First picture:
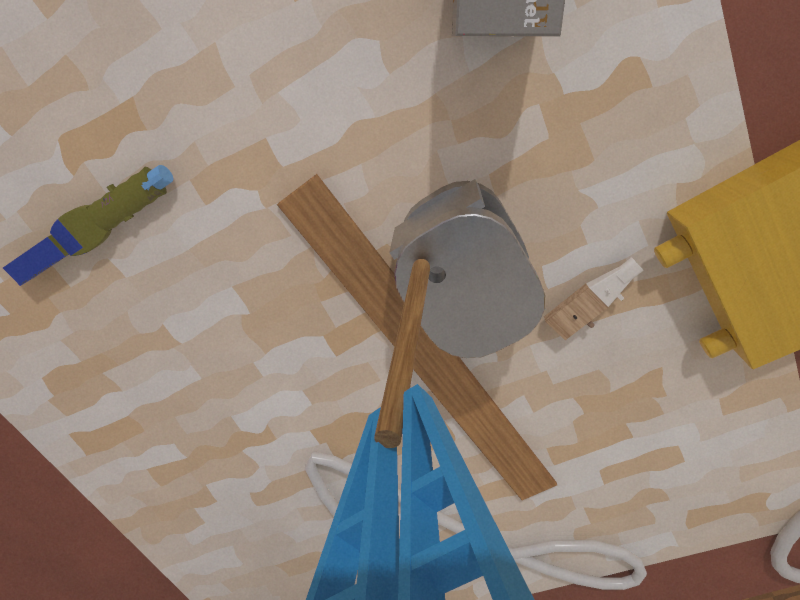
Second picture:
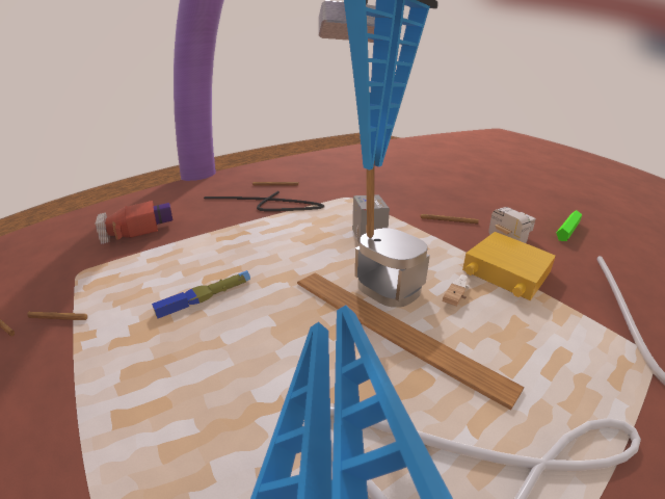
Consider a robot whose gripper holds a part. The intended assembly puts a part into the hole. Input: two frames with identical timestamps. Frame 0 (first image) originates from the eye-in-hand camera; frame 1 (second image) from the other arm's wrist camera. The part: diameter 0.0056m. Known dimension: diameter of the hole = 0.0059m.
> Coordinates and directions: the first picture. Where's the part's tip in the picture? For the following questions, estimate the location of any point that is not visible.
(422, 263)
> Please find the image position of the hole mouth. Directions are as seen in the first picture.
(436, 274)
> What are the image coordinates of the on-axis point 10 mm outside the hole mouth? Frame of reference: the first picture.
(436, 288)
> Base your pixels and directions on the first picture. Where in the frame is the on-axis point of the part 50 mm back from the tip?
(401, 370)
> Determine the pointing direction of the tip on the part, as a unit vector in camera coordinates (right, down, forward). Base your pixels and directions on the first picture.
[0.14, -0.57, 0.81]
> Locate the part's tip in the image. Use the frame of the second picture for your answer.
(370, 237)
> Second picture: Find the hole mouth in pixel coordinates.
(377, 240)
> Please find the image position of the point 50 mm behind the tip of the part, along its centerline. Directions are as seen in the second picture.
(370, 178)
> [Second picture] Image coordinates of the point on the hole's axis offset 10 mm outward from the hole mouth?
(378, 228)
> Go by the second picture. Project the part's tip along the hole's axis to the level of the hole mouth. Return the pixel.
(370, 238)
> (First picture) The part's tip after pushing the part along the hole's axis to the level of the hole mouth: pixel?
(422, 262)
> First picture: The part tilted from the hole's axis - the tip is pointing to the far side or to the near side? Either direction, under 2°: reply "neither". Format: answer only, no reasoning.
Near side
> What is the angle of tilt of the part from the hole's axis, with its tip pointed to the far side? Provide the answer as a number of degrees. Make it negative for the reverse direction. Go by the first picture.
-8
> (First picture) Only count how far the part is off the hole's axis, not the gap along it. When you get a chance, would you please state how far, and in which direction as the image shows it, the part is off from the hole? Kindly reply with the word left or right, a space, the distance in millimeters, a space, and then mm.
left 4.7 mm
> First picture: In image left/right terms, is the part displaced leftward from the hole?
Yes
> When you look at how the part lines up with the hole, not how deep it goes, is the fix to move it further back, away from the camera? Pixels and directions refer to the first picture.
Yes
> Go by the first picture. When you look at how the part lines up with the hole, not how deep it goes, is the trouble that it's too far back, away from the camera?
No
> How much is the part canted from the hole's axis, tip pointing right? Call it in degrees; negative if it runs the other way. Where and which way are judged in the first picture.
4
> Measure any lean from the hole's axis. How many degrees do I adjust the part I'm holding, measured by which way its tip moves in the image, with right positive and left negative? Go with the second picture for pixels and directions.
-2°
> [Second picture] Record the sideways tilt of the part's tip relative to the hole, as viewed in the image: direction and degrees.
Right, 2°
